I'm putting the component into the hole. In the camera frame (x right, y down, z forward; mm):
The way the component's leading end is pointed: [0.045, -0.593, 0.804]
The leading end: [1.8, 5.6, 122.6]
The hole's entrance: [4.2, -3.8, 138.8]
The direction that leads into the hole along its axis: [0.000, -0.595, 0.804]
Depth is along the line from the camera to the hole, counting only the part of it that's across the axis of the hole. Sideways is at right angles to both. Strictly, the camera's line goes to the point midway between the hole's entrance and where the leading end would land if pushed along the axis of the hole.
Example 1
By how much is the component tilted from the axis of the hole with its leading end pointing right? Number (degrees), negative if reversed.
2.6
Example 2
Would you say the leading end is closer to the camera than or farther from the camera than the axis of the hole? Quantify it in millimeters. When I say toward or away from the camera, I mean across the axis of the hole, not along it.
2.2 mm closer
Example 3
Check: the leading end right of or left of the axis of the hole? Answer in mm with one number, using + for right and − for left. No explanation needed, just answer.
-2.3
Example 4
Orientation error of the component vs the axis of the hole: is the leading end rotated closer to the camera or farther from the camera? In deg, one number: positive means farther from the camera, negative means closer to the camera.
0.2
